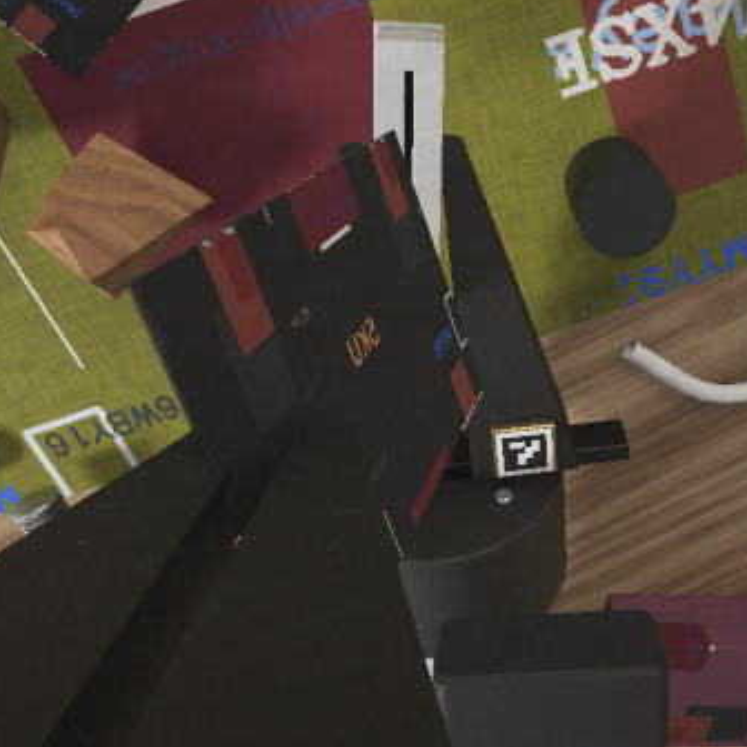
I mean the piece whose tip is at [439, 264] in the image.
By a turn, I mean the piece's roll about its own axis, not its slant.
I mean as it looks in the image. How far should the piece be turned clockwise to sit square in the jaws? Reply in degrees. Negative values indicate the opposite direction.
20.5
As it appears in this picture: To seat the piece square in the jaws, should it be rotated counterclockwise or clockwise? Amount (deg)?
20.5° clockwise
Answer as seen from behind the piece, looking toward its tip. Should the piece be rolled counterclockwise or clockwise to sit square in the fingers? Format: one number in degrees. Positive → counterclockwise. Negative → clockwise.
-20.5
